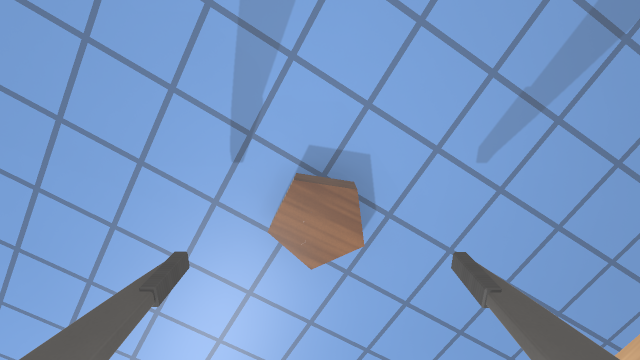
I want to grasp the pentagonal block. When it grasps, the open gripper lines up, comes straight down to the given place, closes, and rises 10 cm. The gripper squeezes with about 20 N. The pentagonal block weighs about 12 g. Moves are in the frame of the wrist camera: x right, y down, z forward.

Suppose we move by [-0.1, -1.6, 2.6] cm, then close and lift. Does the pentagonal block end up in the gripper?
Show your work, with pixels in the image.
Open fingertips: [210, 213] and [424, 214]
Their height above the table: 0.5 cm
Way in: clear.
The fingers overlap it by 0.8 cm from their tips.
Width at the pads: 4.4 cm
Once gripped, the pads press on it about 20° from head-on.
Weight: about 12 g
Center of mass: [318, 219], 0.3 cm horizontally from the middle of where it's gripped
The pads can hold that.
Answer: Yes.

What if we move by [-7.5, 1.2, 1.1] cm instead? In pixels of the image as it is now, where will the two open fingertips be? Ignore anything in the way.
[38, 278] and [276, 278]

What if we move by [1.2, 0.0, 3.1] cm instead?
[240, 242] and [446, 242]

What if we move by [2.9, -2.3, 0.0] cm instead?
[257, 204] and [520, 204]

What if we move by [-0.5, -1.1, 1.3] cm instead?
[191, 228] and [426, 228]

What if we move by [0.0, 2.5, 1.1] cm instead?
[200, 306] and [439, 307]

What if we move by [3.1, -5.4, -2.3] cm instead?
[248, 116] and [578, 117]

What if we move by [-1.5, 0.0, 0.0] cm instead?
[153, 259] and [415, 260]
